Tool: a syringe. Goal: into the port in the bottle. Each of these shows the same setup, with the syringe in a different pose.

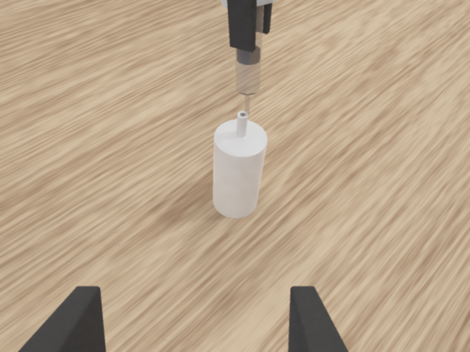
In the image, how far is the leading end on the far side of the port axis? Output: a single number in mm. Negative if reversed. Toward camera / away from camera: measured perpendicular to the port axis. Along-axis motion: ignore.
-4.8

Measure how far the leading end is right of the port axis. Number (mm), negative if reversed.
2.9
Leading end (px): (247, 114)

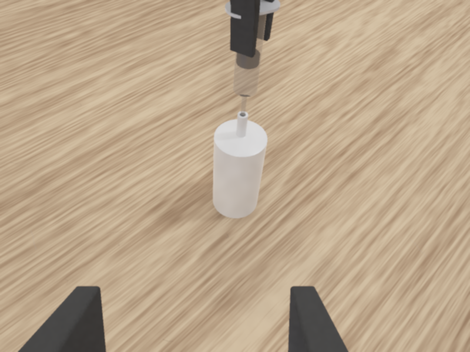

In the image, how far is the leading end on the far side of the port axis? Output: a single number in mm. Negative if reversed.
0.0

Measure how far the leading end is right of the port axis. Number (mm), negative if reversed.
0.0
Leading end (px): (242, 113)

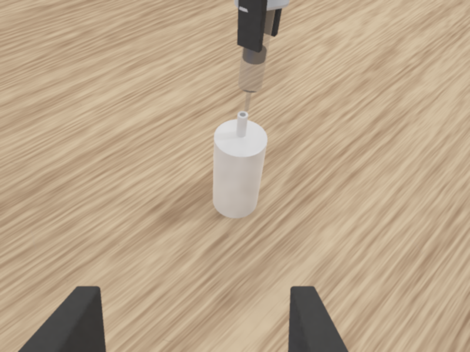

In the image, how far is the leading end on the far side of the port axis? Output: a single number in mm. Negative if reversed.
2.2

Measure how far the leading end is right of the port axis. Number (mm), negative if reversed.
2.1
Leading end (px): (246, 109)

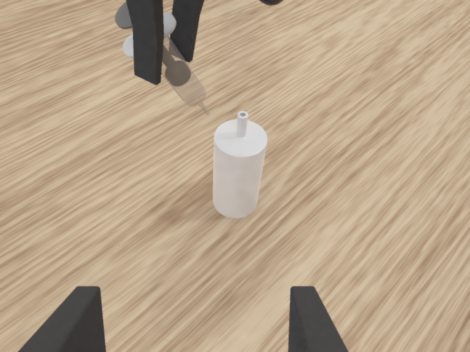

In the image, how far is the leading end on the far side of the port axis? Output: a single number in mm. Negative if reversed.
-2.5

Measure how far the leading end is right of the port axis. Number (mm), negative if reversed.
-23.4
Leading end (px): (207, 113)

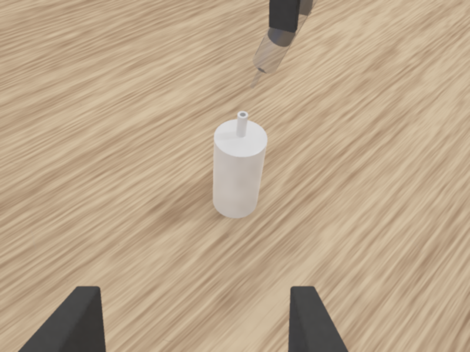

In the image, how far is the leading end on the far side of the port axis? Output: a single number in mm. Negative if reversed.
-2.2

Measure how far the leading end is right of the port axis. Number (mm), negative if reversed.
4.2
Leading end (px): (252, 86)

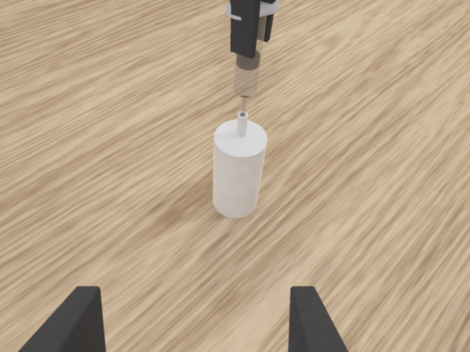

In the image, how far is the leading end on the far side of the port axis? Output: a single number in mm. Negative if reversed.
0.0

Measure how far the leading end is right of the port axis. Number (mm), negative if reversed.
0.1
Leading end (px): (242, 114)

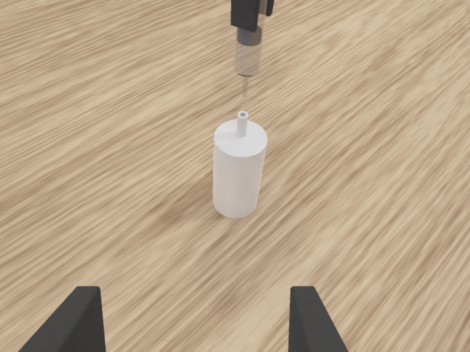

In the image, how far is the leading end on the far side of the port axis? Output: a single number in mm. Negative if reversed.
0.2

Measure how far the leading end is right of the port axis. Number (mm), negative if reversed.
-0.1
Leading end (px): (244, 96)

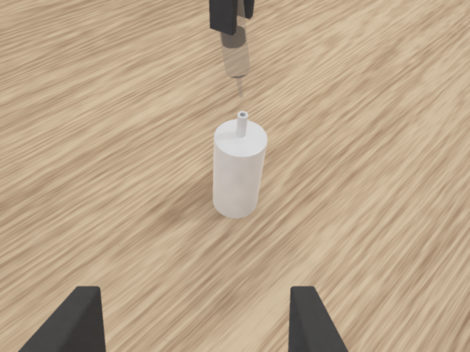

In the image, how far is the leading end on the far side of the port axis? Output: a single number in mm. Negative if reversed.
1.8

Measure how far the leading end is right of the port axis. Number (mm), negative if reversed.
-2.1
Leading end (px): (241, 96)
